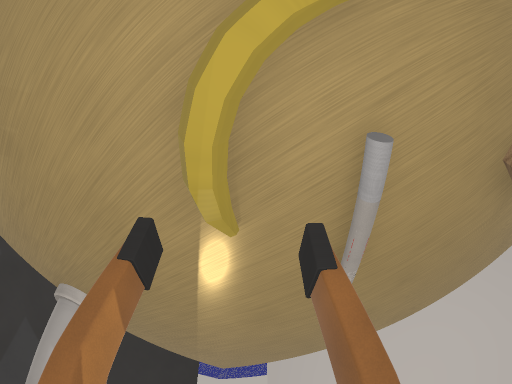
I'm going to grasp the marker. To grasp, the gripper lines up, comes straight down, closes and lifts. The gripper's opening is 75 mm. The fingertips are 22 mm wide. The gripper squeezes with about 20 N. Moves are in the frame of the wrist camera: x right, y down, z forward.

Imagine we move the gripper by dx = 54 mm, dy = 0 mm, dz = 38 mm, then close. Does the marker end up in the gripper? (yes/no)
no

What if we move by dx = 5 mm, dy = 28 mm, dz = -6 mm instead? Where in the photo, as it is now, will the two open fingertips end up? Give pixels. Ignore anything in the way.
(168, 288) and (311, 293)

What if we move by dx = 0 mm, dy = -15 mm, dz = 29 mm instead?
(176, 203) and (293, 206)

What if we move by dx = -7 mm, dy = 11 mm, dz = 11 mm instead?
(155, 249) and (284, 256)

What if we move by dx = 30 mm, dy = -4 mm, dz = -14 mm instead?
(206, 235) and (366, 235)

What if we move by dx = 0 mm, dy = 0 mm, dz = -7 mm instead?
(153, 237) and (304, 243)
